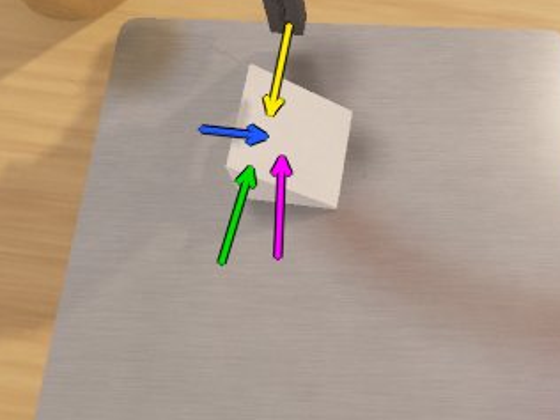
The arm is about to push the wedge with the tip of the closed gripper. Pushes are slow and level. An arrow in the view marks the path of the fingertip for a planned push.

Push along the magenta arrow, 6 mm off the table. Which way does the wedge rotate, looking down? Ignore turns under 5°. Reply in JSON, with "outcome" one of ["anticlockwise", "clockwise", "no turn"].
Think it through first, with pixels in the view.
The push goes from (277, 256) to (281, 159).
In the view, it goes mostly up.
The center of mass is at (281, 142). Projected to the push's height, it's at (283, 148).
The push's line passes through the center of mass.
Pushing up, through the center of mass, slides it with almost no turn.
Answer: {"outcome": "no turn"}
